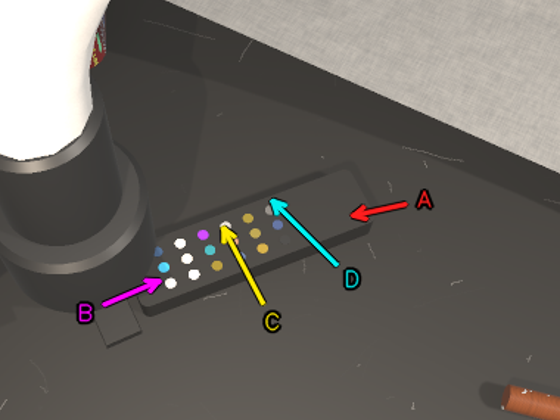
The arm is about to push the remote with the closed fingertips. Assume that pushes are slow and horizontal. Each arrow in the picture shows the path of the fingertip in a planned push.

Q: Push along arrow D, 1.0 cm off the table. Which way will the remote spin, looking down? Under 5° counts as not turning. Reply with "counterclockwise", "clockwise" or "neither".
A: counterclockwise
